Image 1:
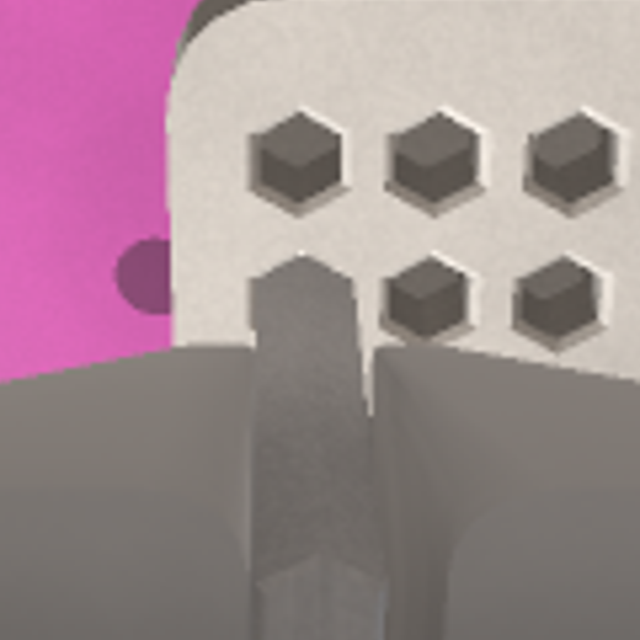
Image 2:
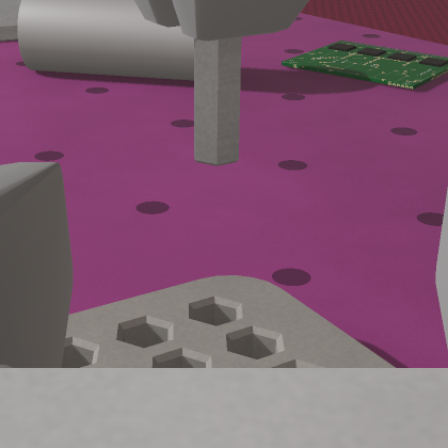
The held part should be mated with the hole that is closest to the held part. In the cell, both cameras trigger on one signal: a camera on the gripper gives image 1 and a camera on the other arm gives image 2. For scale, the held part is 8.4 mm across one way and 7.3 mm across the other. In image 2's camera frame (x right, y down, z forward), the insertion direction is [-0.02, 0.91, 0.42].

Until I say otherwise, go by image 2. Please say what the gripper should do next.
It's lined up and straight, so slide it straight in.
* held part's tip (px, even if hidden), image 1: [305, 302]
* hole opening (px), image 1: [299, 162]
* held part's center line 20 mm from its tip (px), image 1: [311, 435]
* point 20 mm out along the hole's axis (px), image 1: [303, 252]
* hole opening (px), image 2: [215, 310]
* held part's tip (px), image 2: [216, 158]
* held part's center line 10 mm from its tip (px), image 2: [216, 100]
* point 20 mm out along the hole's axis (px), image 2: [216, 207]
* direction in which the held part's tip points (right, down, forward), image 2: [-0.02, 0.91, 0.42]
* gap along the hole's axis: 28.9 mm
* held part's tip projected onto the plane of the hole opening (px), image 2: [214, 310]
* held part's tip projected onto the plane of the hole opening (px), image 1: [299, 164]
